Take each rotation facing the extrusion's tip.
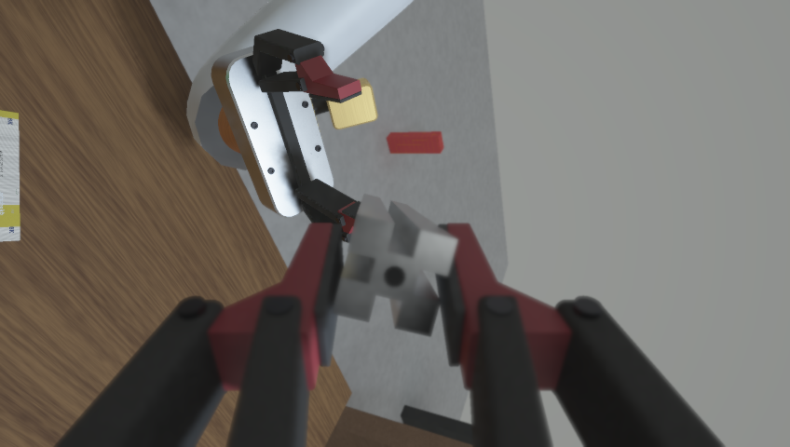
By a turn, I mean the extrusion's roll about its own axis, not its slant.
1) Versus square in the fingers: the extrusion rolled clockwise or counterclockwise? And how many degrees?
Counterclockwise, 14.5 degrees
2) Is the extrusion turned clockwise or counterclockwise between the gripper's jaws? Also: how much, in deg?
Counterclockwise, 14.5 degrees
